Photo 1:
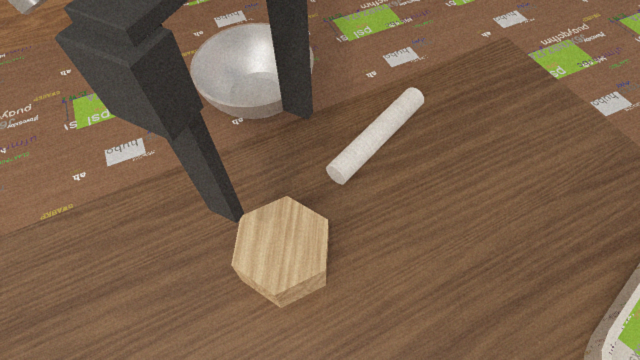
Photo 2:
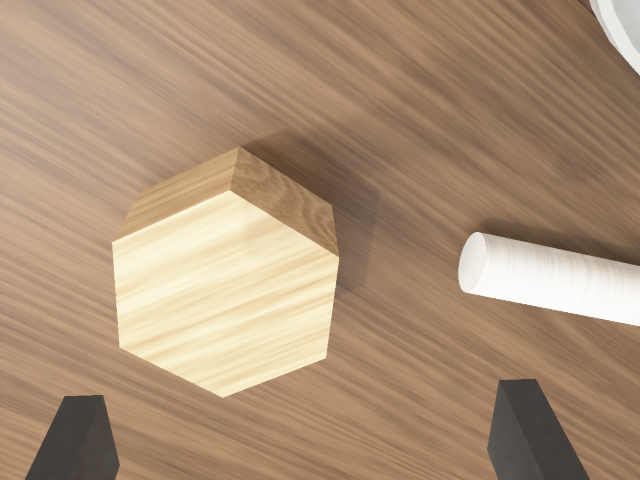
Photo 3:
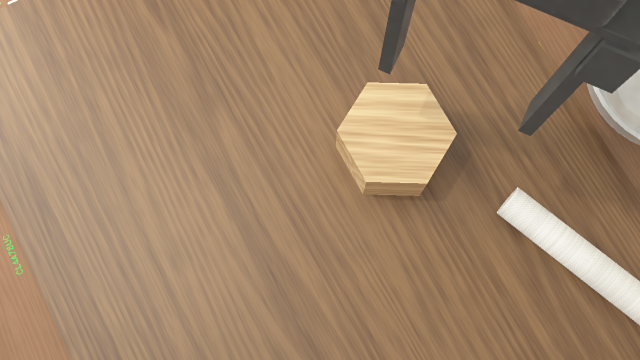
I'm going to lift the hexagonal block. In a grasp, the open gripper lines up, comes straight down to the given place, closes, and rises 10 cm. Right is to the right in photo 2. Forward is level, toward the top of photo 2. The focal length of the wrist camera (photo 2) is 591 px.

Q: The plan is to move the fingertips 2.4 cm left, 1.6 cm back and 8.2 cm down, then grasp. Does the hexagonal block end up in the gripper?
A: Yes.

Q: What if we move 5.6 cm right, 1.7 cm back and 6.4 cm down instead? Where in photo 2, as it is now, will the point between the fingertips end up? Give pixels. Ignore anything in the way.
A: [477, 307]

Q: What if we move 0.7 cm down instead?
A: [303, 398]
